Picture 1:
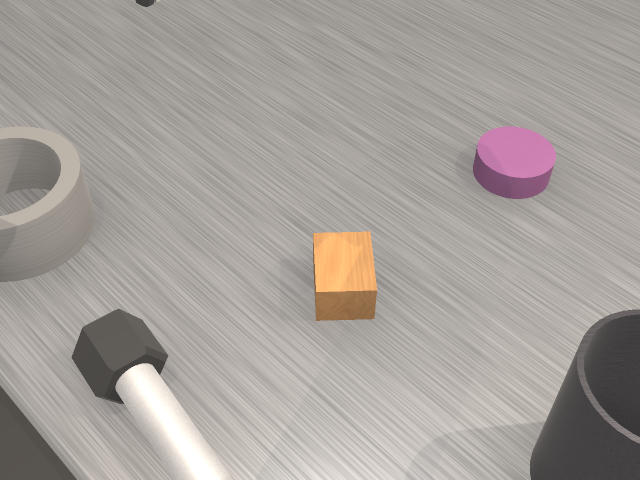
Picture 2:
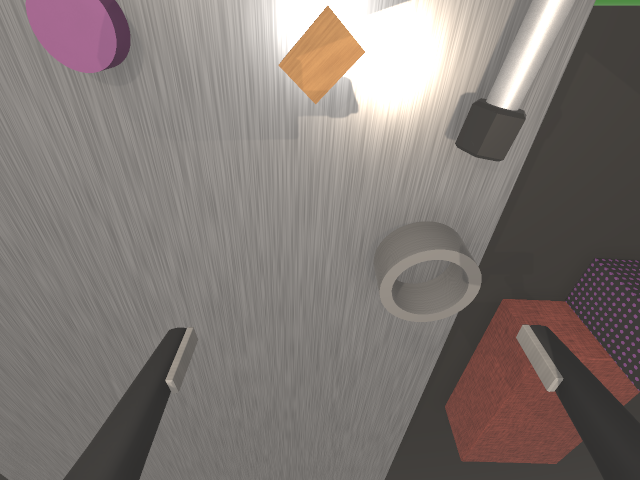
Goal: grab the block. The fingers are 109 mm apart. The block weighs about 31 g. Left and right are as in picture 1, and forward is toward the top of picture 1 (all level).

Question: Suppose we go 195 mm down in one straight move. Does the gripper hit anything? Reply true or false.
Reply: false
